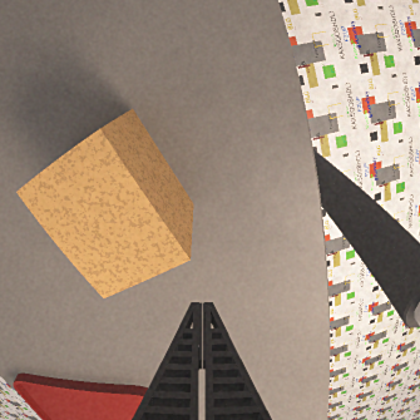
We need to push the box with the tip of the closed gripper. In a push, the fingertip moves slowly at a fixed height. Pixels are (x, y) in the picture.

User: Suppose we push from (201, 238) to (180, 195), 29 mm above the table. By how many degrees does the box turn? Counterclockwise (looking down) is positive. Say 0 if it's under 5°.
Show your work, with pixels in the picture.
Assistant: In the picture, it goes mostly up.
The center of mass is at (116, 198). Projected to the push's height, it's at (120, 191).
The push's line passes right of the center of mass.
Pushing up, right of the center of mass, turns it counterclockwise.
Answer: 19
